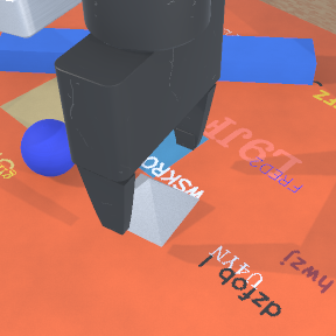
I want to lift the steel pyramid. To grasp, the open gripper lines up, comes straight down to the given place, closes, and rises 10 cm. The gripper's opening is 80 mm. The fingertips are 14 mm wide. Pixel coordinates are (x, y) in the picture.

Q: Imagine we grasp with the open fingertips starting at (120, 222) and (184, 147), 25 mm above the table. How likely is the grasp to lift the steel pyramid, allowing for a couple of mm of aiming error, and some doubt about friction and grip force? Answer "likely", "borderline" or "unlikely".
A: unlikely
